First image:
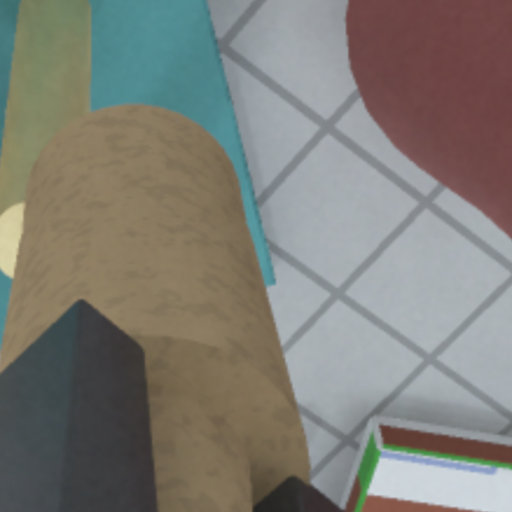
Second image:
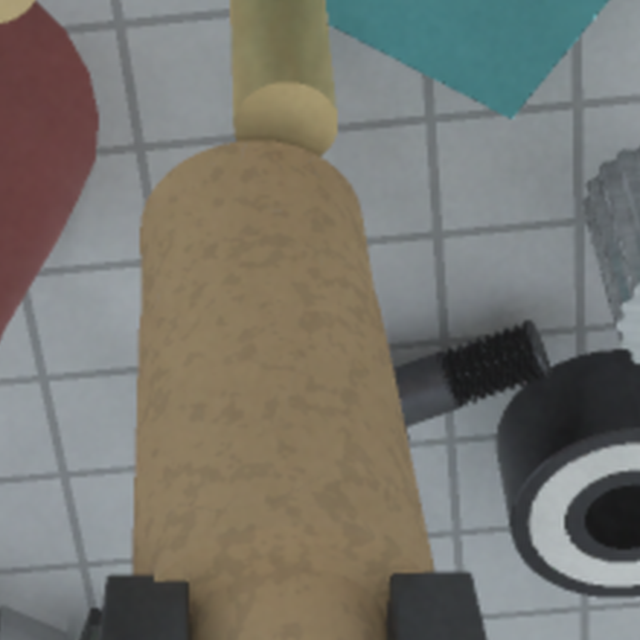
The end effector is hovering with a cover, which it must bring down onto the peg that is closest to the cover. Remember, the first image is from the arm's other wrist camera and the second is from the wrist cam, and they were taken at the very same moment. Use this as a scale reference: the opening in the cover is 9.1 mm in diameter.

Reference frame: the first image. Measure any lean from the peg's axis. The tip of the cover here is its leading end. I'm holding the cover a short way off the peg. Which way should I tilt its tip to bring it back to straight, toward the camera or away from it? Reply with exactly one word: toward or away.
toward
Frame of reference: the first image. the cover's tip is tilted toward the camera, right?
no
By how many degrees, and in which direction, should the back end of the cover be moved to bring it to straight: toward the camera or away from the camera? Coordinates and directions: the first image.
3°, away from the camera
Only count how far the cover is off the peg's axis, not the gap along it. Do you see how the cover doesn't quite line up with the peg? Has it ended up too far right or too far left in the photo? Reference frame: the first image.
It's ended up too far right.
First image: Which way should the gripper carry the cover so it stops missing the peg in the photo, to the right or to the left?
It should carry it to the left.
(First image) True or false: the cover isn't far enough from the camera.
True
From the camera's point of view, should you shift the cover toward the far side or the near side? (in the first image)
The far side
